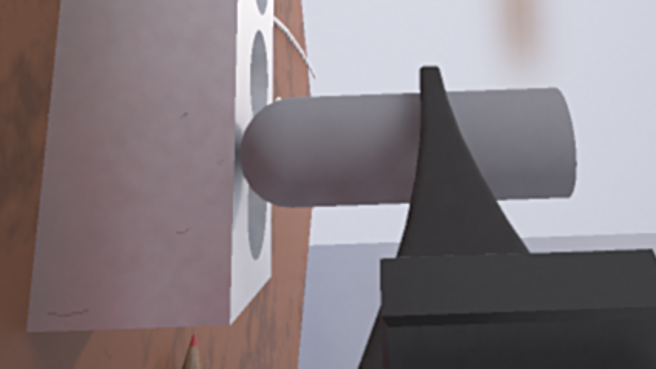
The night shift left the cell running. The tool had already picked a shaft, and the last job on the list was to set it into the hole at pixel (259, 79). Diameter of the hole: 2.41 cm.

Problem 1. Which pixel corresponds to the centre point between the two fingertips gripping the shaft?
(429, 129)
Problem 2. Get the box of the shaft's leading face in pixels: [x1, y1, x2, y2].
[239, 142, 243, 164]
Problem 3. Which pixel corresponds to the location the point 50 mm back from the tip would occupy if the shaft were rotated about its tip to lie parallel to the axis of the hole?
(484, 144)
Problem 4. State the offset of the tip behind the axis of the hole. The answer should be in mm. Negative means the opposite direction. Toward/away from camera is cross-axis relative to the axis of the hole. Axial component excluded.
-21
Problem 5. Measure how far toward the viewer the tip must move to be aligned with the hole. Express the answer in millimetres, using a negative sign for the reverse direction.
-21
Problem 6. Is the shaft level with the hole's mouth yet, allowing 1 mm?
Yes
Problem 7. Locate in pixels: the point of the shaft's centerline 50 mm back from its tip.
(484, 144)
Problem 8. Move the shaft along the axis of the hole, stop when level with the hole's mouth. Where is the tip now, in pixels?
(240, 153)
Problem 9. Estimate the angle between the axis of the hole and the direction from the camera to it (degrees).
80°
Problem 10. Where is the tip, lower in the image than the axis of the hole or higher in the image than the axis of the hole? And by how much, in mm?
Lower, 16 mm
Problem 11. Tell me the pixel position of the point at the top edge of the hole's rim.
(260, 30)
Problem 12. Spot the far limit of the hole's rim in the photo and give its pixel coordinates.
(268, 81)
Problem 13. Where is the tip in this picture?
(241, 153)
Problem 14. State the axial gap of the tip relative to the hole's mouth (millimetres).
0 mm
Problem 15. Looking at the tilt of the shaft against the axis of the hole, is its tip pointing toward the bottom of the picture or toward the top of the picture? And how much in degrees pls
0°
